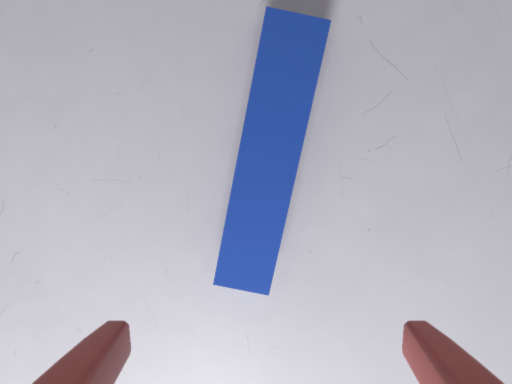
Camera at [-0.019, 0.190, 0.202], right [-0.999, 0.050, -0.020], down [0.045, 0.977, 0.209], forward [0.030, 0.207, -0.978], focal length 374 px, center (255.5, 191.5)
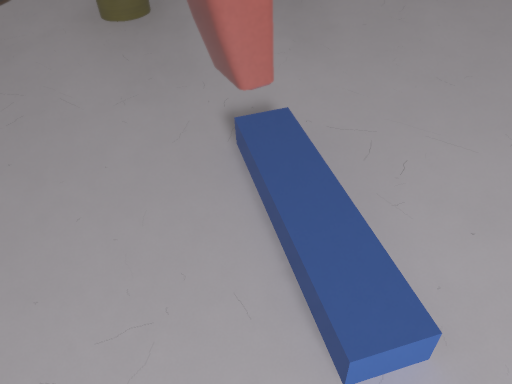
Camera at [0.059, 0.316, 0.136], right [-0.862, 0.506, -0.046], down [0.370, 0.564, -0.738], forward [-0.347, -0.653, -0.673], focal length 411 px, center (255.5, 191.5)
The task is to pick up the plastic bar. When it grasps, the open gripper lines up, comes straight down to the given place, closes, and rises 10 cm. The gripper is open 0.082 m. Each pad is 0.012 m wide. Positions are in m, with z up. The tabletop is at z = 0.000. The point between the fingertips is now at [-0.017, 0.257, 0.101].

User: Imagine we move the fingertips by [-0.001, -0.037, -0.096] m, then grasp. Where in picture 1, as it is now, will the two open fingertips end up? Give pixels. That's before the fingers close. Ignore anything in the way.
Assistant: [186, 169] and [341, 168]

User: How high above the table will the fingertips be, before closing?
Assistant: 0.006 m

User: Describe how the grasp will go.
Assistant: It's held firmly, and lifts cleanly.

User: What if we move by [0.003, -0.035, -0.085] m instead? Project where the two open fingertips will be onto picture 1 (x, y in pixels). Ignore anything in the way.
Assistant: [174, 176] and [337, 175]

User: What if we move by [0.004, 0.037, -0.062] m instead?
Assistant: [175, 329] and [345, 329]
